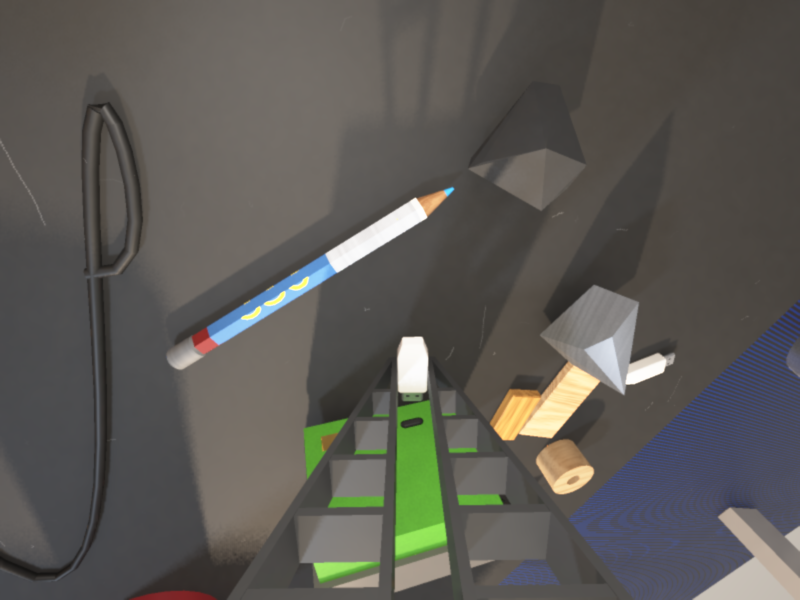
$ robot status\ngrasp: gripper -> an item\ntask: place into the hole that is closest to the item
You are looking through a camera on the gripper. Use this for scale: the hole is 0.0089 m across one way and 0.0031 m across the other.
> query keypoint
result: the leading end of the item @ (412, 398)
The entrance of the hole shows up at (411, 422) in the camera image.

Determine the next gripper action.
Tilt the item's rear end 3° away from the camera, pivoting on its tip. Roll it 15° counterclockwise, as seen from its rear end. Shift the item 1 mm away from the camera. Then push it straight in.
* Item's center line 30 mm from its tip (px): (412, 342)
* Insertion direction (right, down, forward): [0.02, 0.83, 0.55]
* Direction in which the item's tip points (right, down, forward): [0.01, 0.80, 0.60]
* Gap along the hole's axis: 16 mm
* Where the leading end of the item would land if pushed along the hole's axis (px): (412, 424)
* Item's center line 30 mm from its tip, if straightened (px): (411, 339)
